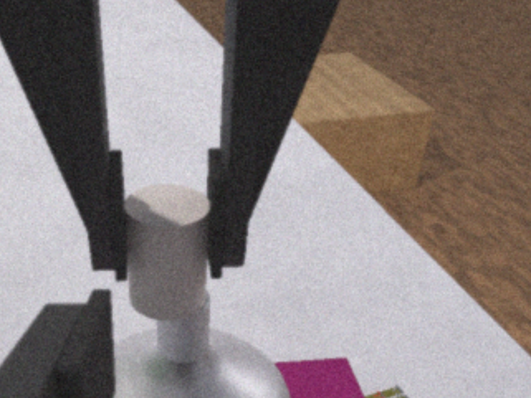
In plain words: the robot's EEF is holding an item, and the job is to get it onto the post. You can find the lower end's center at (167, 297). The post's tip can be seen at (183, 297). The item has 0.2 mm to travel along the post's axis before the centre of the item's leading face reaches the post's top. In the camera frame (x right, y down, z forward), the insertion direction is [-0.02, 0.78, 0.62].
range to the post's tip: 14.4 cm
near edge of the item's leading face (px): (167, 321)
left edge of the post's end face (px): (156, 297)
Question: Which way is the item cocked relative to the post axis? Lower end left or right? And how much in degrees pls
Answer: 0 degrees
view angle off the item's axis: 52 degrees
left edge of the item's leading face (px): (129, 297)
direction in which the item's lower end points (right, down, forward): [-0.02, 0.78, 0.63]
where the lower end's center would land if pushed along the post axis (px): (167, 298)
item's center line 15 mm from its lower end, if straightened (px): (166, 241)
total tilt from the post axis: 0 degrees
